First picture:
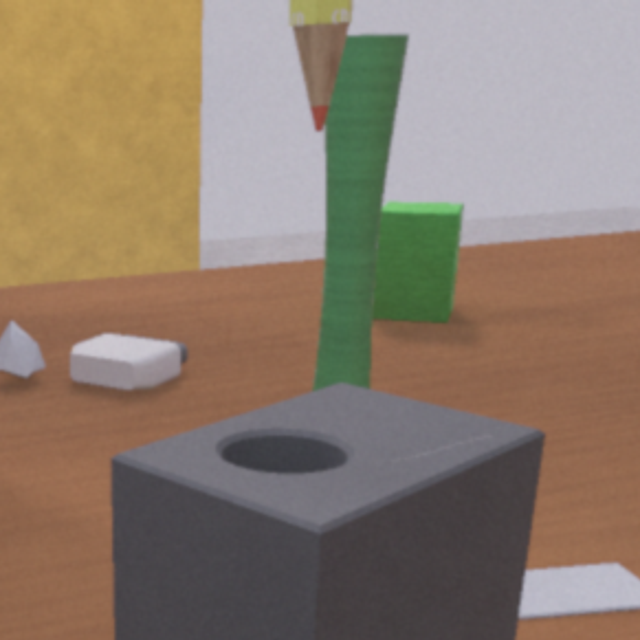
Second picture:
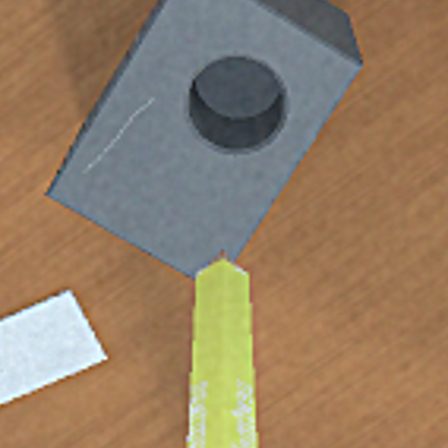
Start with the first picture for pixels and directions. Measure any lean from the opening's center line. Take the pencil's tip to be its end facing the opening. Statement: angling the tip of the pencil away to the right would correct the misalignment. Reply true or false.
false

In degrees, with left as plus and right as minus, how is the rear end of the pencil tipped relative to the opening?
+2°

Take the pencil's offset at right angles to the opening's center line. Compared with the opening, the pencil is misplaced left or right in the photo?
Right

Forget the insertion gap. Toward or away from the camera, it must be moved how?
Toward the camera

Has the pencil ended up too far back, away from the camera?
Yes

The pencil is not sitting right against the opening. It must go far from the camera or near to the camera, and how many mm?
Near to the camera, by 11.7 mm.
